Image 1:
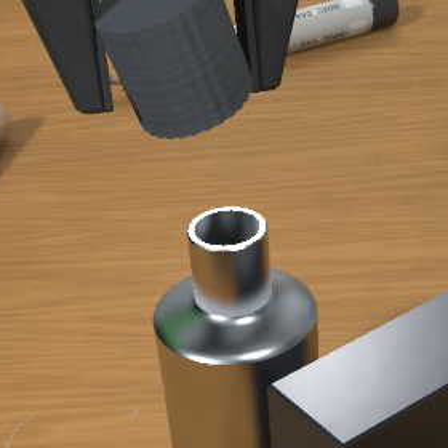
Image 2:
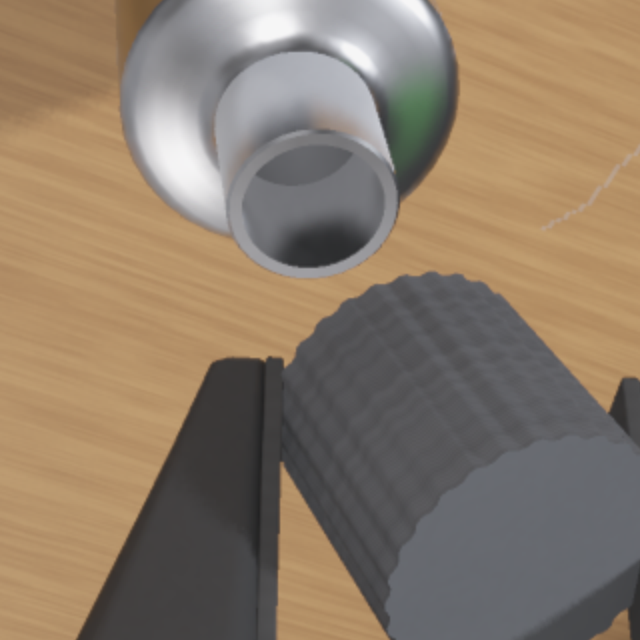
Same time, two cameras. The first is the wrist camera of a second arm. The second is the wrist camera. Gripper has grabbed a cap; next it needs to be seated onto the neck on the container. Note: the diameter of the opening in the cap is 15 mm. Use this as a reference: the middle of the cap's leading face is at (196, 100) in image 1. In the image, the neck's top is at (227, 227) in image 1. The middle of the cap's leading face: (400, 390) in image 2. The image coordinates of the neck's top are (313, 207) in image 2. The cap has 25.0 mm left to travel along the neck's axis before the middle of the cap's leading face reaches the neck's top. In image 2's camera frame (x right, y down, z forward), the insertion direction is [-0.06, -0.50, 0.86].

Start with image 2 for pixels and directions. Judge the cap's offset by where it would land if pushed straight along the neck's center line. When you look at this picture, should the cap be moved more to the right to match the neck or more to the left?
left
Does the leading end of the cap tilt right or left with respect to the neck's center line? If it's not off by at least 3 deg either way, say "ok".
left
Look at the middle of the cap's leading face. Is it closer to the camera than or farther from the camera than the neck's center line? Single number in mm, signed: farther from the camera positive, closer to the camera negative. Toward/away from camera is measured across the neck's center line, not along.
1
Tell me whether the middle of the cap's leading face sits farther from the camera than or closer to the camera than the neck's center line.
farther
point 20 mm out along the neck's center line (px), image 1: (217, 124)
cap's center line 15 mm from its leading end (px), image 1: (162, 18)
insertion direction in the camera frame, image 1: [0.08, 0.76, 0.65]
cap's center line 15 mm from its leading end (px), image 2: (500, 525)
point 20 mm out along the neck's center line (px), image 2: (344, 350)
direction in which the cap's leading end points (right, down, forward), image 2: [-0.33, -0.47, 0.82]
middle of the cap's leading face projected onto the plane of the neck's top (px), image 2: (353, 207)
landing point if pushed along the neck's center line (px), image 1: (210, 232)
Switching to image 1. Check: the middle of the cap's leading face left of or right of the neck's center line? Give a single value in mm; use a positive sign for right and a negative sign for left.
-3
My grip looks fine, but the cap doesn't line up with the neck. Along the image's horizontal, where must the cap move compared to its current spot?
To the right of it.
